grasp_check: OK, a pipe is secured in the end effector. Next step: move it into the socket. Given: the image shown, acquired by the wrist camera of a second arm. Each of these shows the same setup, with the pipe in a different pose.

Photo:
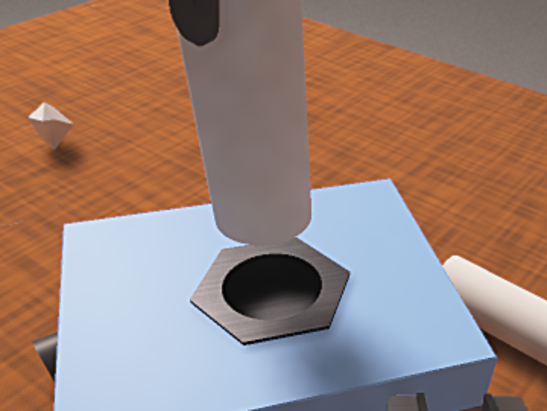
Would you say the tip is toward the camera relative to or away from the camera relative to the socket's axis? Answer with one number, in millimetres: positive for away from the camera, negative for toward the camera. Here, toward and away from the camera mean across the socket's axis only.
0.0

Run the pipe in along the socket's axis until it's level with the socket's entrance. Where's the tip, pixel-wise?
[272, 284]

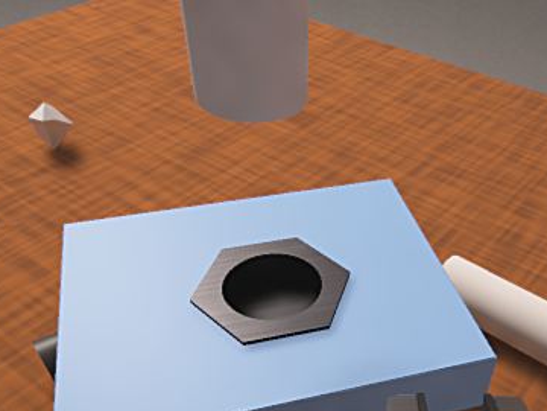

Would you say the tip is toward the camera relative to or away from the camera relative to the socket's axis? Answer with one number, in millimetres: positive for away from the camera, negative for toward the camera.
2.6

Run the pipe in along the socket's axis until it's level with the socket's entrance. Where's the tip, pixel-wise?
[273, 279]

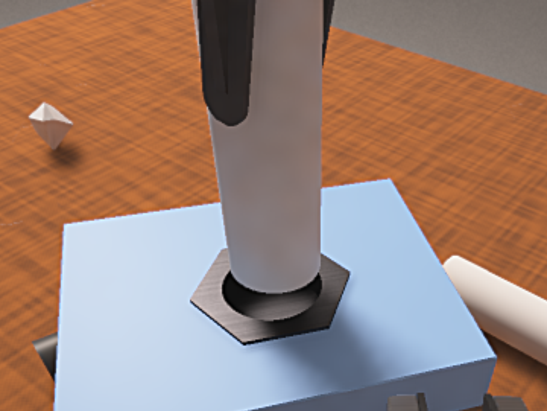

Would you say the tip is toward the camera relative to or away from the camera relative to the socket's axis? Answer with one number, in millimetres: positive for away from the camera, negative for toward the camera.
-1.6

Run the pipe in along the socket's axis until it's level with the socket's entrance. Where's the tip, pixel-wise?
[278, 287]

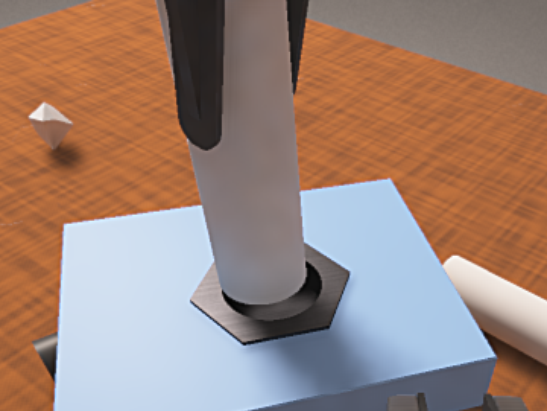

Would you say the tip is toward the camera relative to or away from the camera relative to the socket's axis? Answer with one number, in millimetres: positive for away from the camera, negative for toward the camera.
2.1

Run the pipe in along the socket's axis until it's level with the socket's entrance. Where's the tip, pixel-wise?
[263, 281]

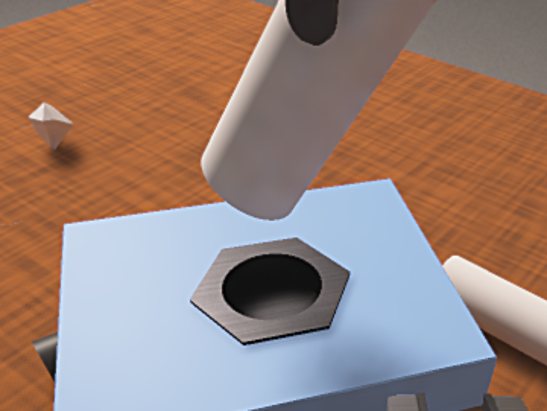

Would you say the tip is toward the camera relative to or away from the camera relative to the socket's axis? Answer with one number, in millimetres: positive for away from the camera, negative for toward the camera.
2.6

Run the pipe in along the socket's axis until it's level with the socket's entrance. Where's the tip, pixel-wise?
[263, 280]

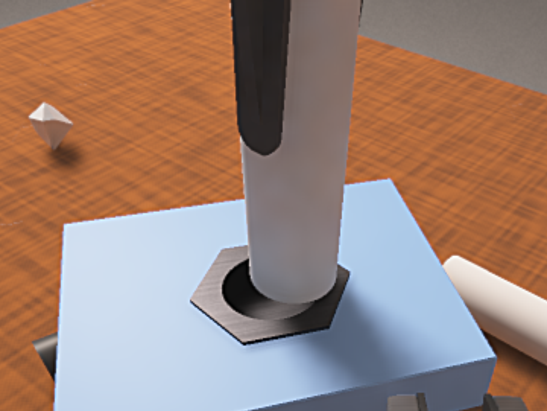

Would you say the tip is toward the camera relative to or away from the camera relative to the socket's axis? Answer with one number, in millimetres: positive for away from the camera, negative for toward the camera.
2.4

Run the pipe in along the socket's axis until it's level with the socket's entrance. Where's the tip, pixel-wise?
[294, 278]

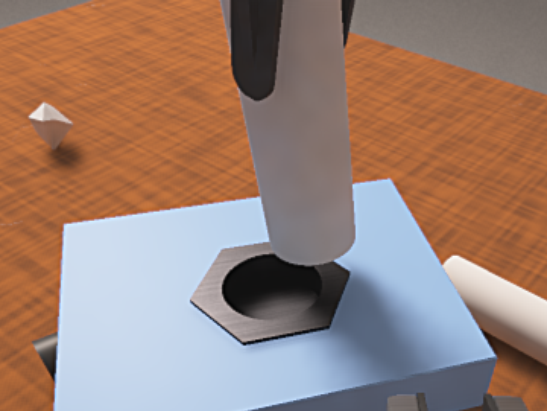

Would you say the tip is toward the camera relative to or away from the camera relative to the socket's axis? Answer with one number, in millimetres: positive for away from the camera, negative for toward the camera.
9.3

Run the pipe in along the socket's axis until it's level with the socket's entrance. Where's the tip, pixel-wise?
[314, 264]

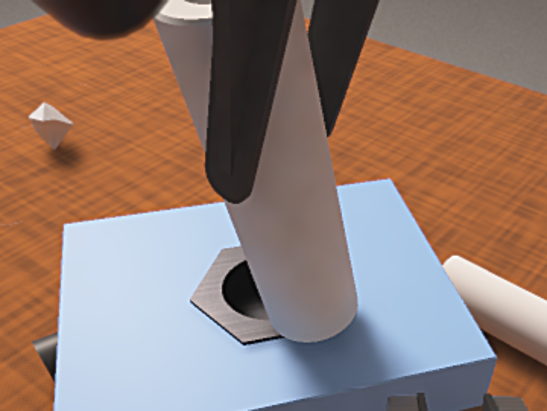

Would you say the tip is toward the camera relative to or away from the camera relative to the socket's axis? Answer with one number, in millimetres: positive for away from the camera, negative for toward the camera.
-14.5

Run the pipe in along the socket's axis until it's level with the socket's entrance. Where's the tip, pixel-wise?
[313, 312]
